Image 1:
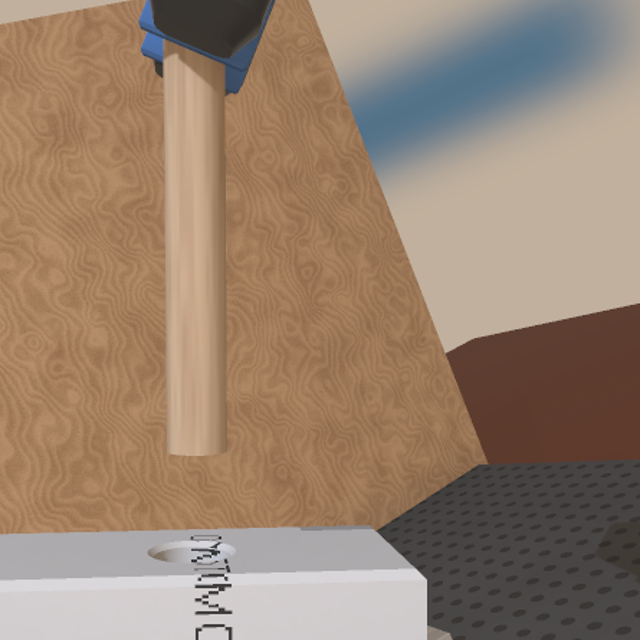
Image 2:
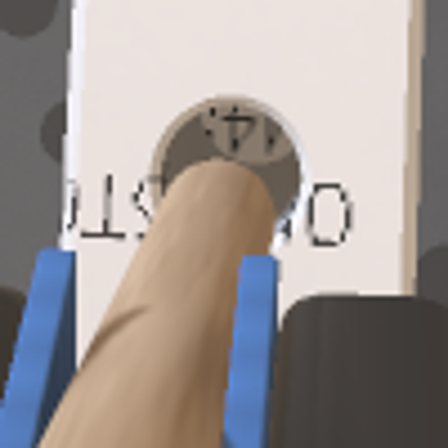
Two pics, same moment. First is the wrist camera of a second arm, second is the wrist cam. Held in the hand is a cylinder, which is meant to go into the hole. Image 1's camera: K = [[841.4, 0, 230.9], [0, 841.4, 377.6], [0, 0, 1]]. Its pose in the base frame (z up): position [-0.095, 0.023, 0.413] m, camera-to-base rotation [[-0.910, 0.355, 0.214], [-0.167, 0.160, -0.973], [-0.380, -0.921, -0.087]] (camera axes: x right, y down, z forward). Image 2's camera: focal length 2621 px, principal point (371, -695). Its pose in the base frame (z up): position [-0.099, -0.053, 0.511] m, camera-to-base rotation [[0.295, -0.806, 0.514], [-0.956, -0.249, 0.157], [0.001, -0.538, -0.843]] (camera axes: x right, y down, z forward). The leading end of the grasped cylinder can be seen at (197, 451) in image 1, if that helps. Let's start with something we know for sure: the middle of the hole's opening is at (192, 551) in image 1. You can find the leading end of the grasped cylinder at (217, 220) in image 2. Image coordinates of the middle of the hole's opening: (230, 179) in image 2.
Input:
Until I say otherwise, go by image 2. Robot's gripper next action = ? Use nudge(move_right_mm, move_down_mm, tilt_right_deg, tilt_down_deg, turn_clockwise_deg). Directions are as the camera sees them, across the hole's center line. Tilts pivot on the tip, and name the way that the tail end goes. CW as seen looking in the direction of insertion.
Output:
nudge(0.1, -0.5, 0, 0, 0)

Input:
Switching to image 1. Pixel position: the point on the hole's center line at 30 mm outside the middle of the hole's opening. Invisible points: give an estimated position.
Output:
(188, 166)

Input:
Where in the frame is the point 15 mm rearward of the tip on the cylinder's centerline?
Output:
(195, 258)

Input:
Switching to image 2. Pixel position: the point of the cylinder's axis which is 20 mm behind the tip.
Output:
(181, 321)

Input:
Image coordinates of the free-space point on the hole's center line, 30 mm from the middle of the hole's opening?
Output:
(181, 318)

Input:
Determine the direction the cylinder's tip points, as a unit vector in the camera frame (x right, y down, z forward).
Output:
[0.00, 0.18, 0.98]

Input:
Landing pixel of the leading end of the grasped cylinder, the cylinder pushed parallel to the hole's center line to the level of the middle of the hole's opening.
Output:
(227, 191)

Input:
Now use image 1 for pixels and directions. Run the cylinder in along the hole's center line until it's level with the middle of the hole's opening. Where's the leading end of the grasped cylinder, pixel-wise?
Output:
(198, 551)
